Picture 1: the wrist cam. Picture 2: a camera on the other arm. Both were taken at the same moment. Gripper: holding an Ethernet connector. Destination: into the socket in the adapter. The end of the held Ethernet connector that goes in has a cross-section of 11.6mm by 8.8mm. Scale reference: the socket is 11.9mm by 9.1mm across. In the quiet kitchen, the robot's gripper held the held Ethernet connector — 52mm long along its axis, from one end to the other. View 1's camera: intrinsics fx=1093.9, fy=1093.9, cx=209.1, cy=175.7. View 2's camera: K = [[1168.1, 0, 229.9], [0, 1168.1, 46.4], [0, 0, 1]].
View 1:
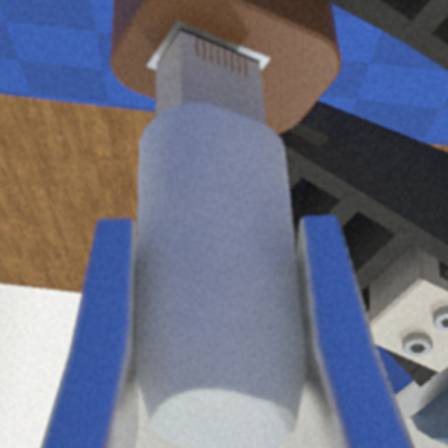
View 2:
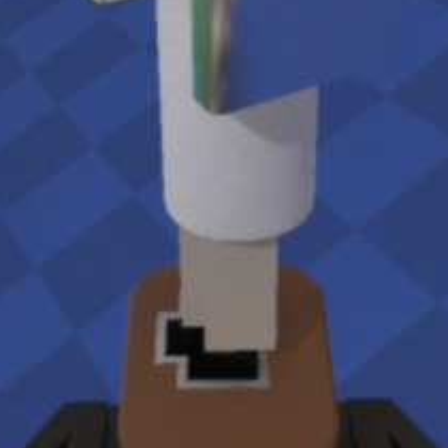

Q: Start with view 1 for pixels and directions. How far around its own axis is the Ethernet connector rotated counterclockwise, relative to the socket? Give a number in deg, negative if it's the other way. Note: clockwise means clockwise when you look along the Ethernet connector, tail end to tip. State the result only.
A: 0.0
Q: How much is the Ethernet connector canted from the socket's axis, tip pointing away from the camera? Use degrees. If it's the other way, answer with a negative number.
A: 0.0
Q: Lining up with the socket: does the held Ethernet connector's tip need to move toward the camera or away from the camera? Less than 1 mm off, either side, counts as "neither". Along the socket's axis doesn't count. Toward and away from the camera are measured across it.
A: Away
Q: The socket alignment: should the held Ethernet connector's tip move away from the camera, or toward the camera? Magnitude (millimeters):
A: 1.9 mm away
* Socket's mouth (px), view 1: (208, 62)
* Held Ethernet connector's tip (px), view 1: (208, 63)
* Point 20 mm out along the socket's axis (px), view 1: (213, 174)
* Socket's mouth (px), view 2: (222, 336)
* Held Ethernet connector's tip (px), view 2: (239, 309)
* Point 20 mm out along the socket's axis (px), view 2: (220, 170)
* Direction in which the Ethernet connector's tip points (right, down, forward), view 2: [0.01, 0.87, 0.49]
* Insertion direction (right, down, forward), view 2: [0.01, 0.87, 0.49]
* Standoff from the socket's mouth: 2.5 mm
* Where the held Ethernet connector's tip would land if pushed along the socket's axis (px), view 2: (239, 328)
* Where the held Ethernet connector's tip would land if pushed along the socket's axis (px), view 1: (207, 50)
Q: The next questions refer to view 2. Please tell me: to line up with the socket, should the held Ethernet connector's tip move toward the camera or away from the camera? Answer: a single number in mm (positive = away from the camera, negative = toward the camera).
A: -1.1
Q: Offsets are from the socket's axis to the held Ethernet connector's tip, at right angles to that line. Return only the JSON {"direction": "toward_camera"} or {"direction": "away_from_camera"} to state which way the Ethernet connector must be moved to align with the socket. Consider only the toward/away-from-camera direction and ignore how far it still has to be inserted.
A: {"direction": "toward_camera"}
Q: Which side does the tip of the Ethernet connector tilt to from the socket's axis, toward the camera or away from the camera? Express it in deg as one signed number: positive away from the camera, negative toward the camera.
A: 0.1
